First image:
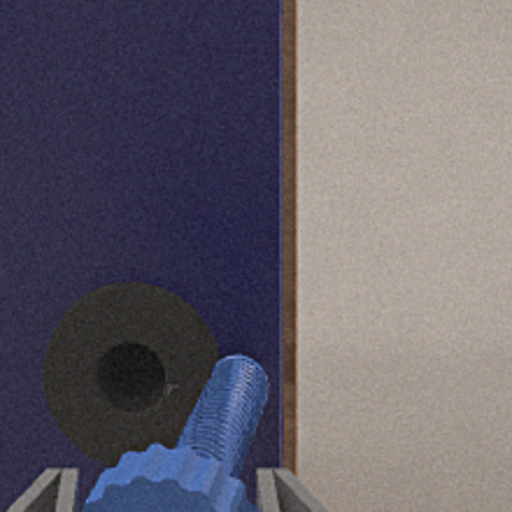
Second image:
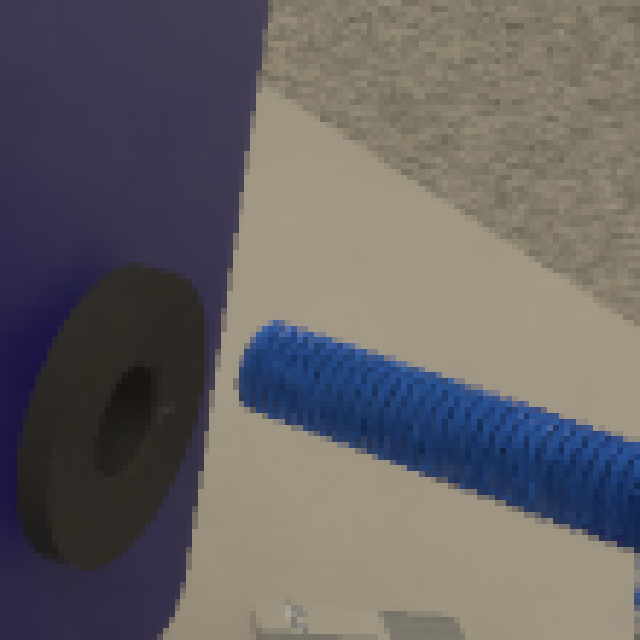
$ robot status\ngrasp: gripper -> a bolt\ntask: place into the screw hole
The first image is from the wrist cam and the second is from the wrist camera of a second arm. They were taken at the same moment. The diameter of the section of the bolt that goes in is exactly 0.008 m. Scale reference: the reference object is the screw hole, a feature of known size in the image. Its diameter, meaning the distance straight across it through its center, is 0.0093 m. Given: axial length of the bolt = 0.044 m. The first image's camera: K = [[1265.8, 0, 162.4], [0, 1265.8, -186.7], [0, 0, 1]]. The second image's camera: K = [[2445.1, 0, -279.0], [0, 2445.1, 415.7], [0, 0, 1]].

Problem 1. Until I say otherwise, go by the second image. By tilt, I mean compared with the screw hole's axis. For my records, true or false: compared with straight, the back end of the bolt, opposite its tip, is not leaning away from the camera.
True
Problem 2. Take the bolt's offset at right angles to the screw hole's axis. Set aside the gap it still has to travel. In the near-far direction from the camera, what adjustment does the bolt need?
Move it nearer the camera.
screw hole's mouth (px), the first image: (131, 379)
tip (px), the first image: (239, 383)
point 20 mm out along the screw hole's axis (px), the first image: (107, 452)
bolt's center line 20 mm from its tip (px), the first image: (209, 456)
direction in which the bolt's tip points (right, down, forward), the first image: [0.24, 0.01, 0.97]
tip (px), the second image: (263, 365)
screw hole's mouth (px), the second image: (130, 422)
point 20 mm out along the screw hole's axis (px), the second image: (368, 500)
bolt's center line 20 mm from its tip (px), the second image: (483, 443)
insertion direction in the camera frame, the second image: [-0.78, -0.29, 0.56]
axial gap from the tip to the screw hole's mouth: 0.36 cm
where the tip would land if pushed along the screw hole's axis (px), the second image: (223, 353)
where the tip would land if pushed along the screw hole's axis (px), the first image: (241, 372)
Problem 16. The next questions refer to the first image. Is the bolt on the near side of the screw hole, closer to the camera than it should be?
Yes
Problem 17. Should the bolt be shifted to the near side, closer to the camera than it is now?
No
